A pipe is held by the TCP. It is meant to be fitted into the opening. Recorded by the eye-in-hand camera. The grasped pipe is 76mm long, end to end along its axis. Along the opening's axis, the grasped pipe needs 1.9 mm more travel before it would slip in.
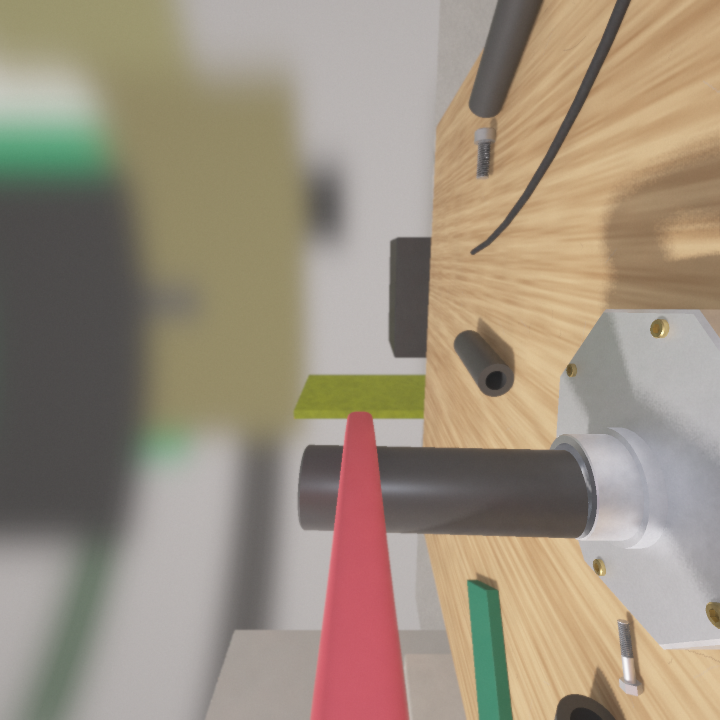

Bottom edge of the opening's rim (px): [575, 529]
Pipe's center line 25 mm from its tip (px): [478, 490]
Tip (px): [566, 492]
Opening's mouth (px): [568, 485]

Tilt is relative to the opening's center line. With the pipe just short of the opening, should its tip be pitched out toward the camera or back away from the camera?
Back away from the camera

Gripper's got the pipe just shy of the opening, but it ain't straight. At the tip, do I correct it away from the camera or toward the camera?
Away
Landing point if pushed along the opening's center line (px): [573, 492]

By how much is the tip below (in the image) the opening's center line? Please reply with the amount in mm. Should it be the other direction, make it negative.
2.1

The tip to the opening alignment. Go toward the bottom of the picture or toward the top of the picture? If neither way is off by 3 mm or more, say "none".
none
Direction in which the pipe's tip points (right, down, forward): [1.00, 0.01, -0.05]

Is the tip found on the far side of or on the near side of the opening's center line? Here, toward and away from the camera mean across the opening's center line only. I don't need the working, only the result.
Near side

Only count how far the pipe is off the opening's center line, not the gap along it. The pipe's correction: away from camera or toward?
Away from the camera.

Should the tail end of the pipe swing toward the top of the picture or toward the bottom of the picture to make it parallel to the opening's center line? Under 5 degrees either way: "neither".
neither

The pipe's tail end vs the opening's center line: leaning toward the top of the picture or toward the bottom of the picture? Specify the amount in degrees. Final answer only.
1 degree up
